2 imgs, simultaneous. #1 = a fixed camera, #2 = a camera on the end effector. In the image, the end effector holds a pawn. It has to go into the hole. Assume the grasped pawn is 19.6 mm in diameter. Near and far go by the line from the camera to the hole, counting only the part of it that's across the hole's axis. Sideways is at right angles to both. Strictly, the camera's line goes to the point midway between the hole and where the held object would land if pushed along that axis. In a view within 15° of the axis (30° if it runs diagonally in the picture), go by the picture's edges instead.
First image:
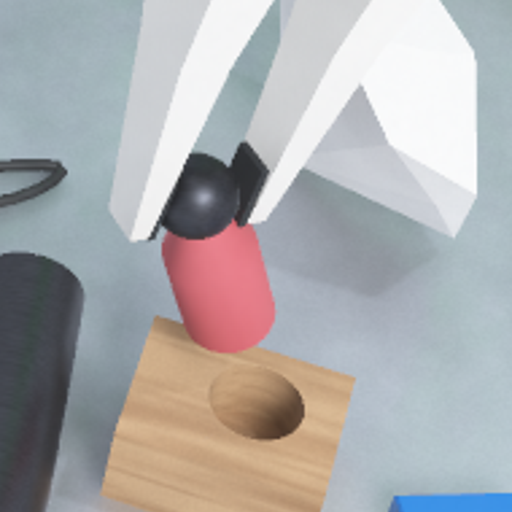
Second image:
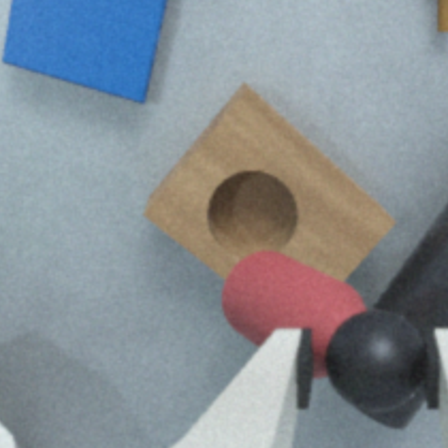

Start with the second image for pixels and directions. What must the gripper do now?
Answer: Swing the pawn's back end 21 deg to the left, pivoting on its leading end. Move the pawn 0.9 mm to the left and 14.4 mm toward the top of the picture. Then push it straight in.
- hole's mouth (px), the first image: [256, 402]
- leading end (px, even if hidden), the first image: [229, 314]
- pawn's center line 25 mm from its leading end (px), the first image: [211, 252]
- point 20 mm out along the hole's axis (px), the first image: [274, 341]
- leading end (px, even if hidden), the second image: [263, 295]
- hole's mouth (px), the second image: [253, 216]
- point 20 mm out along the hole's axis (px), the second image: [257, 237]
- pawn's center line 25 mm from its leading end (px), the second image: [317, 326]
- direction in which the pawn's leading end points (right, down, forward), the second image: [-0.51, -0.31, 0.80]
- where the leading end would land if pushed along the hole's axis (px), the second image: [260, 278]
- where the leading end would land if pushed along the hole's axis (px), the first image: [218, 353]
